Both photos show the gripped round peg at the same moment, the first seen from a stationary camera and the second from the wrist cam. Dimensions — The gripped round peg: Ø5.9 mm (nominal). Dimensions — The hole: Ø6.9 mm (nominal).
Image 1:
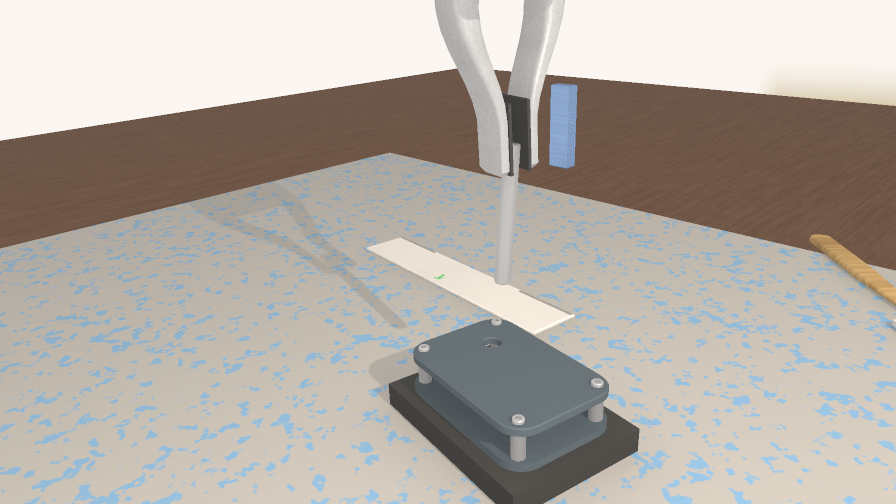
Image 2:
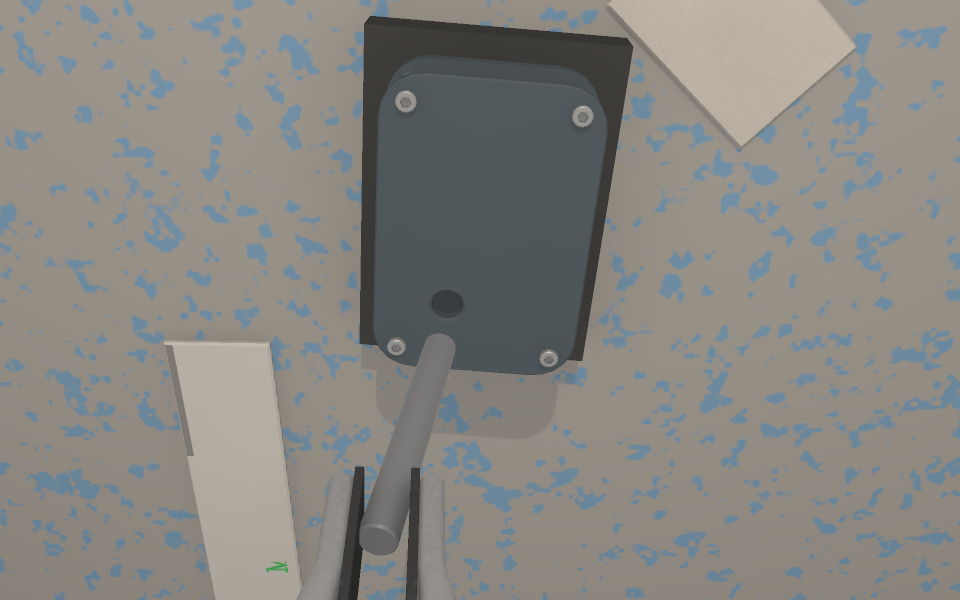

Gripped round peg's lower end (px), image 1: (502, 282)
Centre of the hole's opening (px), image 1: (492, 341)
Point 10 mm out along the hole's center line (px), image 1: (491, 318)
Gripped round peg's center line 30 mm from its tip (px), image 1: (508, 200)
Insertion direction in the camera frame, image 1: [0.03, 0.93, 0.37]
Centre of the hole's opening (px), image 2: (447, 305)
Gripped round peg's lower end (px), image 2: (440, 345)
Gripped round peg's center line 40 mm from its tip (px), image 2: (392, 492)
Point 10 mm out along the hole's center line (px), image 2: (444, 328)
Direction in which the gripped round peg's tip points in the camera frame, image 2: [0.13, -0.49, 0.86]
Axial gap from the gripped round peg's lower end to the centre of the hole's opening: 0.0271 m
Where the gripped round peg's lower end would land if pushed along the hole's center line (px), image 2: (447, 280)
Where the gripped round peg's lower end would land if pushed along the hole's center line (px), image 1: (502, 348)

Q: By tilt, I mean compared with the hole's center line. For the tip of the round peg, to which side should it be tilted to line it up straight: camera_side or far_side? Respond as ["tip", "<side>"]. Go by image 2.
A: ["tip", "far_side"]

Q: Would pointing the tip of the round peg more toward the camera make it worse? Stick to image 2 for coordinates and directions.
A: Yes

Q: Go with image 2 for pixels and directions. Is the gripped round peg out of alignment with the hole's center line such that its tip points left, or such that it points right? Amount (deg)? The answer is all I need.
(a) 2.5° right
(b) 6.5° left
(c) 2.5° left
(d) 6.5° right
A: d

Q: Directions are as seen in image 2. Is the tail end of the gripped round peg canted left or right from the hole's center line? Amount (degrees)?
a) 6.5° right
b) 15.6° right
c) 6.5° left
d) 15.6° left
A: c

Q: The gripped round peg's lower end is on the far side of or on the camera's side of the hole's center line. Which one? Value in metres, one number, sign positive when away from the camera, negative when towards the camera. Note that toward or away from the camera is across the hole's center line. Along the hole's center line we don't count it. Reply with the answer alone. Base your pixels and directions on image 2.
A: -0.0063

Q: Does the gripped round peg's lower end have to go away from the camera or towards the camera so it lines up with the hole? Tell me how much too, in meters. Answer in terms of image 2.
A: Away, 0.0063 m

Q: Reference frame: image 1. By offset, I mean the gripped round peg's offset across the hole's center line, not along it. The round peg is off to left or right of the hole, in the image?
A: Right

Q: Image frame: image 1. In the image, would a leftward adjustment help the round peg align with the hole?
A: Yes
